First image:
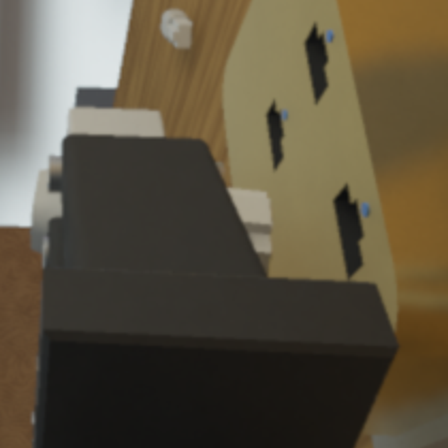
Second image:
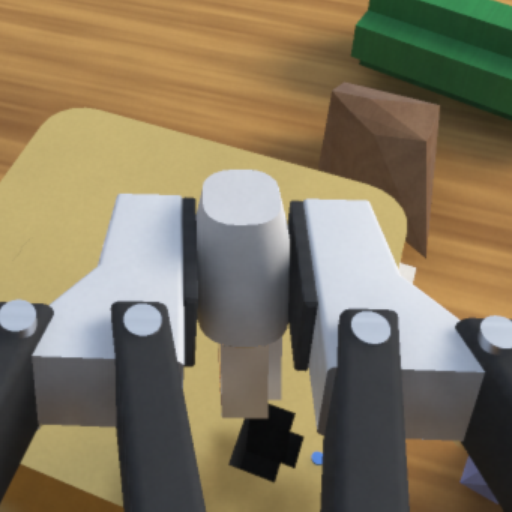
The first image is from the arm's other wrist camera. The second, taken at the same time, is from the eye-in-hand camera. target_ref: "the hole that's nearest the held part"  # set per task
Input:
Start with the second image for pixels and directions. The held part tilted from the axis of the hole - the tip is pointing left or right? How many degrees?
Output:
Right, 4°
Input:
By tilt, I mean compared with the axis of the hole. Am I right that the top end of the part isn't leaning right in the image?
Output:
Yes
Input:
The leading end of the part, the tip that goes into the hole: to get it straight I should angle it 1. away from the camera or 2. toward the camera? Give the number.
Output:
1
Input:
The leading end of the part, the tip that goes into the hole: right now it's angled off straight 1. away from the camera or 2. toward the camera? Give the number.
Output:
2
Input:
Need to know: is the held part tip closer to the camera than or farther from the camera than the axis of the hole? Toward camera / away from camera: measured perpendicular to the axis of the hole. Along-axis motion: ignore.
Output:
Farther
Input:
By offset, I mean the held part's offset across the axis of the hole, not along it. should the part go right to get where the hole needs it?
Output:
yes
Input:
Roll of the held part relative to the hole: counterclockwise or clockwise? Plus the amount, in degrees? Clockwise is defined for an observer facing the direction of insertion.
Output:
Counterclockwise, 20°
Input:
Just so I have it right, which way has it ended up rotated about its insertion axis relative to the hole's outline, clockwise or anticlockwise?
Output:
Anticlockwise
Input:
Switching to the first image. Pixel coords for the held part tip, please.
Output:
[267, 236]
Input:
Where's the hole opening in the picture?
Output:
[347, 231]
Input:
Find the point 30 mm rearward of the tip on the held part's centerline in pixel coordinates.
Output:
[69, 212]
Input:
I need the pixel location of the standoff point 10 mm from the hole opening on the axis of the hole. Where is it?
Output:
[278, 228]
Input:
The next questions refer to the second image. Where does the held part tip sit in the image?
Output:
[242, 387]
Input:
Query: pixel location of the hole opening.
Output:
[262, 438]
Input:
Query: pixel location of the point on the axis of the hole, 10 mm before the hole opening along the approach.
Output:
[267, 399]
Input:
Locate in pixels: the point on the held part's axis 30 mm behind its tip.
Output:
[241, 227]
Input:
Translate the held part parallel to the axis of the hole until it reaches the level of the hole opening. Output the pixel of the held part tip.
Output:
[238, 428]
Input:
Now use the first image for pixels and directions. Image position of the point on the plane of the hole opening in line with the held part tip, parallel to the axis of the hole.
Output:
[339, 239]
